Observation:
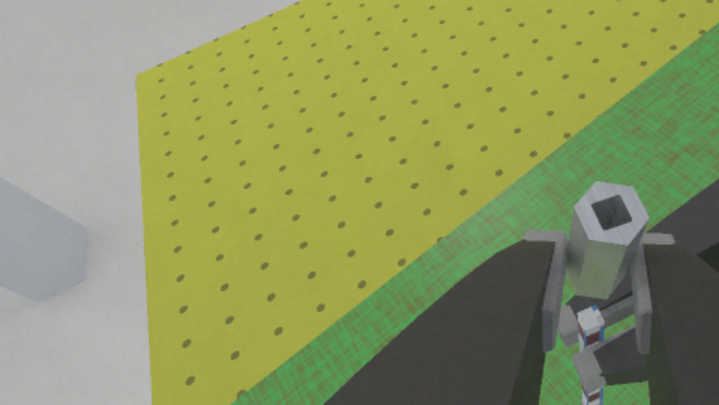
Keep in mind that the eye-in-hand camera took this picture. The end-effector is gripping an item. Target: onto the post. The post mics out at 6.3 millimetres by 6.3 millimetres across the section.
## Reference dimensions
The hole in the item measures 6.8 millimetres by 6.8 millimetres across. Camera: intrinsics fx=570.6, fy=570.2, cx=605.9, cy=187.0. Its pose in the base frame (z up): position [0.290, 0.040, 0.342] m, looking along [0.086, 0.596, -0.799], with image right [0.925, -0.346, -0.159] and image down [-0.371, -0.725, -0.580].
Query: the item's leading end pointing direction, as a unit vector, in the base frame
[-0.23, 0.19, -0.95]
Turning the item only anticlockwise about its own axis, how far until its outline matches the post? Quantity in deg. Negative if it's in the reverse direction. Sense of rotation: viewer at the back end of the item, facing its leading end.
1.0
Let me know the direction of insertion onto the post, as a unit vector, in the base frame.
[-0.18, 0.00, -0.98]
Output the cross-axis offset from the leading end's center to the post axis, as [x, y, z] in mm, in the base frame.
[-0.3, 2.6, 0.1]
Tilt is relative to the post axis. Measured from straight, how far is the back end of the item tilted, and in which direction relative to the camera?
9.6°, toward the camera
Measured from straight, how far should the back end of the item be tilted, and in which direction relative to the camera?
9.6°, away from the camera
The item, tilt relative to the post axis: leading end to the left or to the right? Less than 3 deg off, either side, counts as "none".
left
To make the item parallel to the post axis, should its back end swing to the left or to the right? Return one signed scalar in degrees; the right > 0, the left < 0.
-6.4
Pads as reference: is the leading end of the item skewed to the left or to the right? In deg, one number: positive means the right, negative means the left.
-6.0
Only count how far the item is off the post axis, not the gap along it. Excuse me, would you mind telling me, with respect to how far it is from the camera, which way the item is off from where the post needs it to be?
Too near the camera
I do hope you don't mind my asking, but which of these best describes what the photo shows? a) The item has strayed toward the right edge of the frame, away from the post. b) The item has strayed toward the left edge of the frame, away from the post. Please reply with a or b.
a
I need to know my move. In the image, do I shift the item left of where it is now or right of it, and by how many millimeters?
Left of it, 1.1 mm
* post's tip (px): [590, 317]
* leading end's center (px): [594, 272]
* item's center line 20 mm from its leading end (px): [603, 239]
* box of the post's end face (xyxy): [576, 304, 605, 330]
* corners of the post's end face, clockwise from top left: [576, 313], [596, 304], [605, 322], [585, 330]
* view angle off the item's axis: 22.6 deg
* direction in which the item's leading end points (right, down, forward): [-0.13, 0.50, 0.86]
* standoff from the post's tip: 30.0 mm
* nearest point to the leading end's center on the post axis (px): [589, 264]
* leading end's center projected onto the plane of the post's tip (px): [594, 325]
